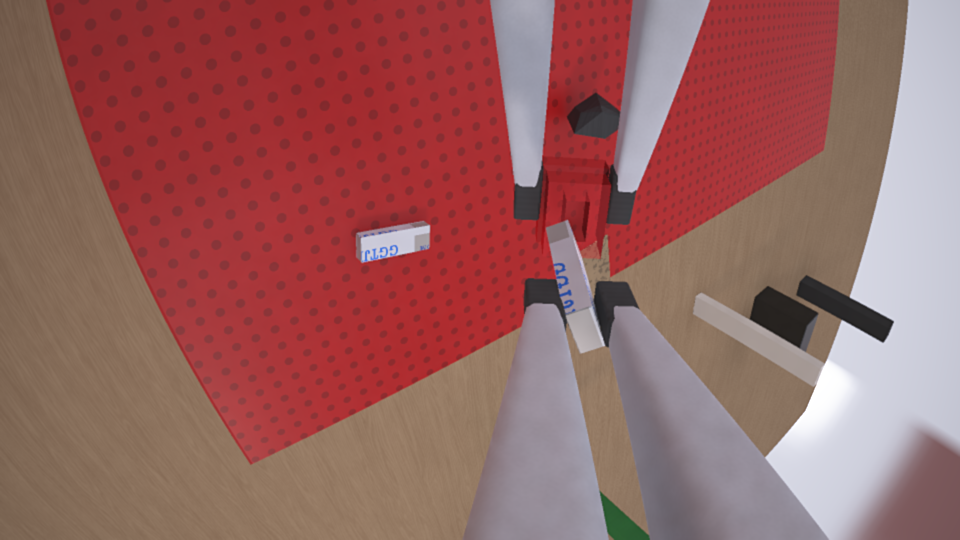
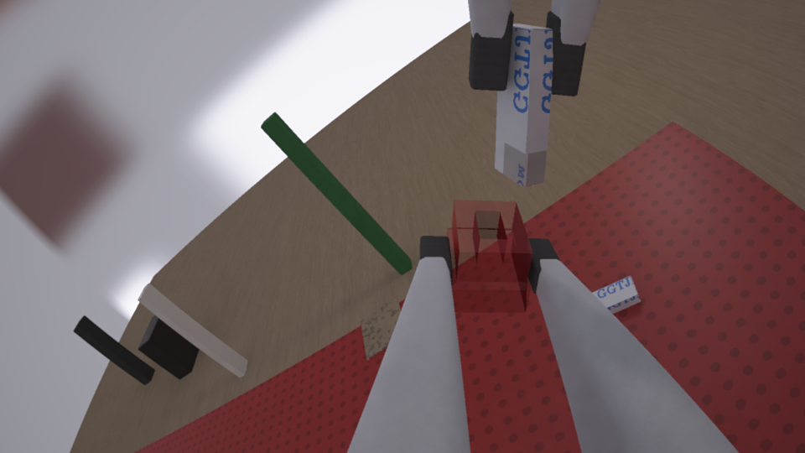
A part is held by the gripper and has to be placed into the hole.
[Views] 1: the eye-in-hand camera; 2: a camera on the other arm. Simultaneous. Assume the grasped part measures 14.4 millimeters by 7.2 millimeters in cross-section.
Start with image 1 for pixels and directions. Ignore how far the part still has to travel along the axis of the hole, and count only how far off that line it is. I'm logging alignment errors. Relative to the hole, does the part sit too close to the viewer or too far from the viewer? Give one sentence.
It sits too close to the viewer.

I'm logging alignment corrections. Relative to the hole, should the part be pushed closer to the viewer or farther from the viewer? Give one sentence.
It should be pushed farther from the viewer.

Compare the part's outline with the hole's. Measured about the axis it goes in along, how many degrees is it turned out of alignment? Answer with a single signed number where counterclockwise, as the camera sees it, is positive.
+23.9 degrees

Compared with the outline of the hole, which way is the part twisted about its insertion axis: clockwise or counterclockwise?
It's twisted counterclockwise.

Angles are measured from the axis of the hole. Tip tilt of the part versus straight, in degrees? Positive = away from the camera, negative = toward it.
-4.7°

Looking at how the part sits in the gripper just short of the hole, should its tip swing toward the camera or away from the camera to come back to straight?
Its tip should swing 4.7° away from the camera.

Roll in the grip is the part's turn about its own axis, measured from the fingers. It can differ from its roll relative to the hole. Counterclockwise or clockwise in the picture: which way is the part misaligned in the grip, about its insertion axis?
counterclockwise

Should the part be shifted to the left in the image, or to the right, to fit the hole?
It should be shifted to the right.

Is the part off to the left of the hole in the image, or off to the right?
It's off to the left.

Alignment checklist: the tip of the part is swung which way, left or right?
left

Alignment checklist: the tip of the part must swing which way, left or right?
right

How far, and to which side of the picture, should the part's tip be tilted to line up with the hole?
1.7° to the right
